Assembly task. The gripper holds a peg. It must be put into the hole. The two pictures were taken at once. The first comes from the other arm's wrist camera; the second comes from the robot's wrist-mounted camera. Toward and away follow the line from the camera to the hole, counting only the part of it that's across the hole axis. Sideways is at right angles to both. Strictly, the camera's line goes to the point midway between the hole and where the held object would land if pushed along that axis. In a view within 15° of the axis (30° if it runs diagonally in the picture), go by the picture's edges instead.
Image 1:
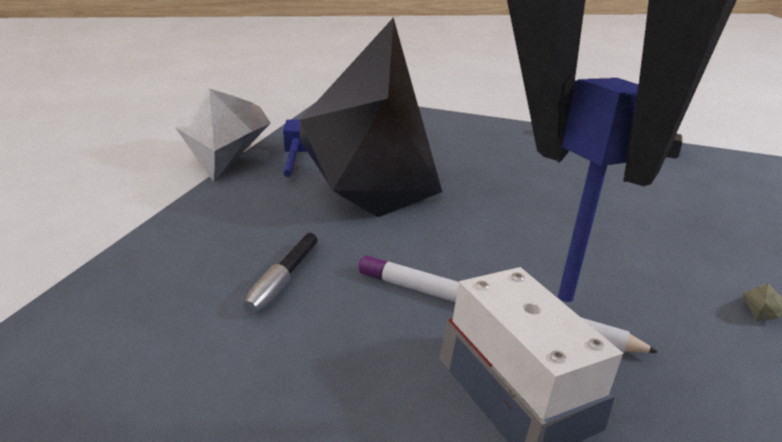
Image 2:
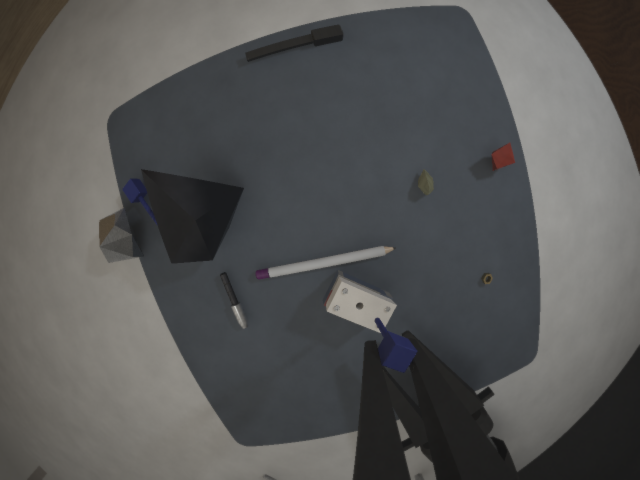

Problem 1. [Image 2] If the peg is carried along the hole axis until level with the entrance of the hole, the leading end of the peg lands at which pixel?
(373, 314)

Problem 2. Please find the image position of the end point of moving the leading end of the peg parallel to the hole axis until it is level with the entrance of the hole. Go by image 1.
(555, 334)

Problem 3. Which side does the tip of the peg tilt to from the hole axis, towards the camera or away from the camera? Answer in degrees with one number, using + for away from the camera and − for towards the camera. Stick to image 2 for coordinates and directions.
2

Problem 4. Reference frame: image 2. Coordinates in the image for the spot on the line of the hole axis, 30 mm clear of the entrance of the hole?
(367, 320)

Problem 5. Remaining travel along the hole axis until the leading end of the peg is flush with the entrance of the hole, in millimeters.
13.5 mm

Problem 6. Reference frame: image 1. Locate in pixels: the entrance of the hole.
(532, 308)

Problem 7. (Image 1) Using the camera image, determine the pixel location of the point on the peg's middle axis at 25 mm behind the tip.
(584, 219)

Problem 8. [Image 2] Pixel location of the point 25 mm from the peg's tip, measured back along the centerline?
(384, 333)

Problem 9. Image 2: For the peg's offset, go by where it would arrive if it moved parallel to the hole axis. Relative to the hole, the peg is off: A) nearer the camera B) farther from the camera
B

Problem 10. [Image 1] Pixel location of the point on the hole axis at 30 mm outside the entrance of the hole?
(552, 225)

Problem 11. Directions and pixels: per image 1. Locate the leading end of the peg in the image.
(565, 297)

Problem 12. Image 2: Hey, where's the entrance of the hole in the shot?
(359, 306)

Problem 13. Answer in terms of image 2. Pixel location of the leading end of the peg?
(377, 320)

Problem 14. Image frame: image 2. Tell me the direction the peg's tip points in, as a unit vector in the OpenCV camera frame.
[0.00, -0.06, 1.00]

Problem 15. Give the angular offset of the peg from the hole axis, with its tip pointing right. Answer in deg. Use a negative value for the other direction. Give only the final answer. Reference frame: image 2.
1

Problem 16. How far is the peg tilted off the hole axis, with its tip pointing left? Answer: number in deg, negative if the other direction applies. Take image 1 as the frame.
-1

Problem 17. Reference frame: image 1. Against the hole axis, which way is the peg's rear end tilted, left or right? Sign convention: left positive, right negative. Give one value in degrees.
1
